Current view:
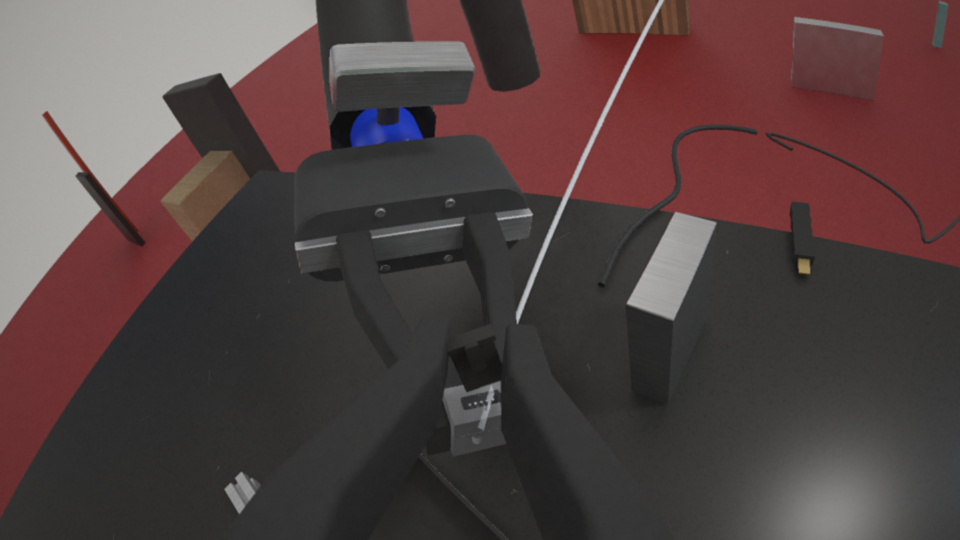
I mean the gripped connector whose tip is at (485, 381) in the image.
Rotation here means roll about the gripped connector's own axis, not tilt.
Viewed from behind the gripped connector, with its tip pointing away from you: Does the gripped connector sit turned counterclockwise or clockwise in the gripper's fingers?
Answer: Counterclockwise
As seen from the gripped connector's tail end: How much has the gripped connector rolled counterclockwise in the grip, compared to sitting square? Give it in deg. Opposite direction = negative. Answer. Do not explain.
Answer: 17
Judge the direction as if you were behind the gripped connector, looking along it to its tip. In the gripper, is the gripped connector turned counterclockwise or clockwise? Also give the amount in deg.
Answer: 17° counterclockwise
